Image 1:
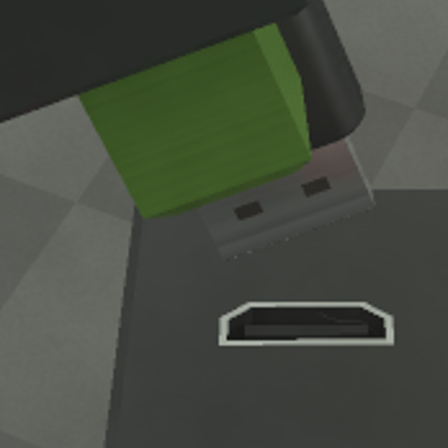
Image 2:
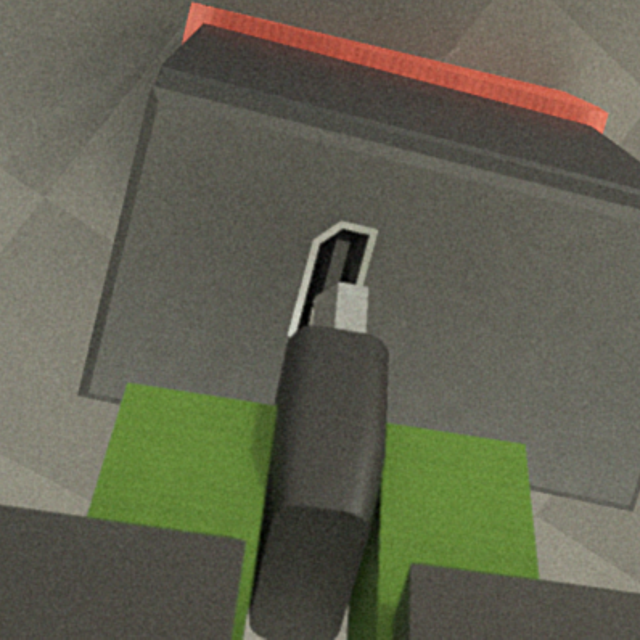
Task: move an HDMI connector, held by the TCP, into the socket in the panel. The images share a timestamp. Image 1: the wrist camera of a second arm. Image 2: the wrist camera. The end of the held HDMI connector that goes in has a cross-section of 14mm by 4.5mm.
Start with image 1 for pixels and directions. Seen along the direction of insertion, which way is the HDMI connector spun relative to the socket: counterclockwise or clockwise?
It's spun counterclockwise.
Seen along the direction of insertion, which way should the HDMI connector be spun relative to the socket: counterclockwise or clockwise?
It should be spun clockwise.
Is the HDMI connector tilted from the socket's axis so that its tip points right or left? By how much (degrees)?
right, 21 deg
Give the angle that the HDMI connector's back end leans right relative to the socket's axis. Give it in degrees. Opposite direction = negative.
-21
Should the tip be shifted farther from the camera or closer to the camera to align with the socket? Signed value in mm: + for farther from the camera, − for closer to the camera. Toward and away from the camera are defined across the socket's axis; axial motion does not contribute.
0.0
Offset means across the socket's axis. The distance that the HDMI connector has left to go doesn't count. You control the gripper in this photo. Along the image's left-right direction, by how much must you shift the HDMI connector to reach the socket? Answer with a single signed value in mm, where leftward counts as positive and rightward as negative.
-0.7 mm
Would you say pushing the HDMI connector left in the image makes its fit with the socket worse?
Yes
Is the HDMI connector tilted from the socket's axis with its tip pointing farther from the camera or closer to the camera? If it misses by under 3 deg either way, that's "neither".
neither
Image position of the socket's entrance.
(306, 323)
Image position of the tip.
(298, 221)
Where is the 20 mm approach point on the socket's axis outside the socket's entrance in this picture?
(306, 140)
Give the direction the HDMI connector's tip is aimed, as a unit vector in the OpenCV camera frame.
[0.35, 0.79, 0.51]
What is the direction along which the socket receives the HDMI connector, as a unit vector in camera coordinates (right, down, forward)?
[-0.01, 0.85, 0.53]
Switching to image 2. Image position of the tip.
(330, 339)
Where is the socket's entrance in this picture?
(329, 294)
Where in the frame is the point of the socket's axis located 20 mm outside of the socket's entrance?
(333, 365)
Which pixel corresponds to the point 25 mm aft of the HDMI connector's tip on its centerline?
(309, 555)
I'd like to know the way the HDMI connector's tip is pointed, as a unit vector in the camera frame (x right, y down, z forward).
[-0.02, -0.52, 0.85]
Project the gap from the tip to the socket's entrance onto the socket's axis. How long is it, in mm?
11.5 mm
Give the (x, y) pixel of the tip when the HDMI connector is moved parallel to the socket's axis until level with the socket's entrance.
(328, 300)
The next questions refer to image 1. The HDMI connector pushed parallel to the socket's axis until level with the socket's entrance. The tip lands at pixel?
(298, 323)
